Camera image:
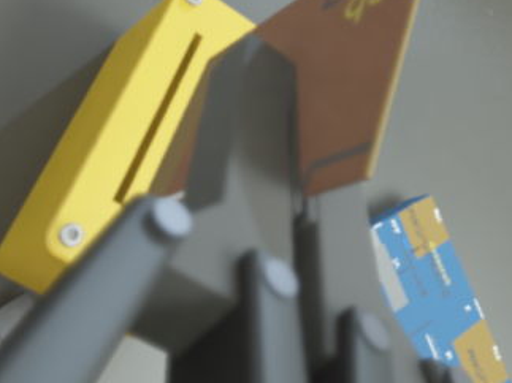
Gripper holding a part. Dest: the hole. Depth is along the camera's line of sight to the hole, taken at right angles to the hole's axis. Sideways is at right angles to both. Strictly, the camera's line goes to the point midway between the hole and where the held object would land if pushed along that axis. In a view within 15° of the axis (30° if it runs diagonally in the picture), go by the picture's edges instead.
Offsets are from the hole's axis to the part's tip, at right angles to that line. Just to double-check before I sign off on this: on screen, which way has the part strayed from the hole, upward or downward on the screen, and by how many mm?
Downward, 8.9 mm

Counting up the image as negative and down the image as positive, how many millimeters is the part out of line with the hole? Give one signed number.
+8.9 mm

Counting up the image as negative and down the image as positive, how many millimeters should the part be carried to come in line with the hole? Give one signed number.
-8.9 mm

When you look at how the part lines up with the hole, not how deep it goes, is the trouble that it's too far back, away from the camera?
No

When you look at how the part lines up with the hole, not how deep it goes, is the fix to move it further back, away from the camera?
Yes
